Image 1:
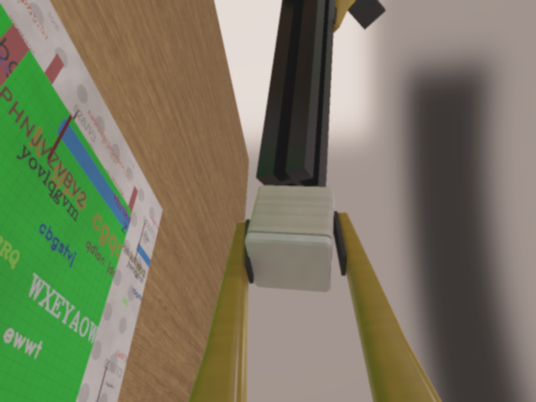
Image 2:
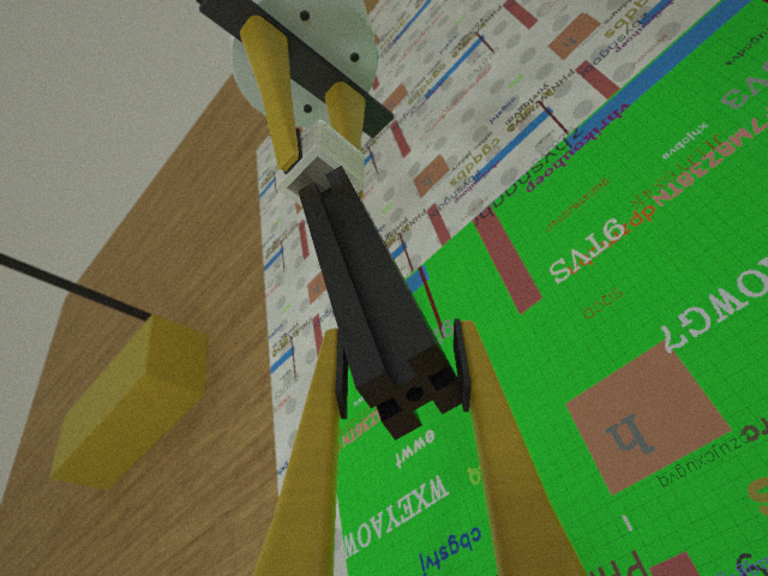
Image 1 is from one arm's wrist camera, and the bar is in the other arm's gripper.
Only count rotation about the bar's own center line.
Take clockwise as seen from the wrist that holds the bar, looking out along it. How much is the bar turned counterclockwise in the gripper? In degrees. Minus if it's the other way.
23

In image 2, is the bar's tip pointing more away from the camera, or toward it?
away

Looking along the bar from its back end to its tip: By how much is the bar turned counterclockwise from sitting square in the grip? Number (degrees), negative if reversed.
23

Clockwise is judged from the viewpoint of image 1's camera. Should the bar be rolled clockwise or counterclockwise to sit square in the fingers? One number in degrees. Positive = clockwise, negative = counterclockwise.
-23

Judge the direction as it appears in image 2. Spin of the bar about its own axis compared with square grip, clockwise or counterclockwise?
counterclockwise
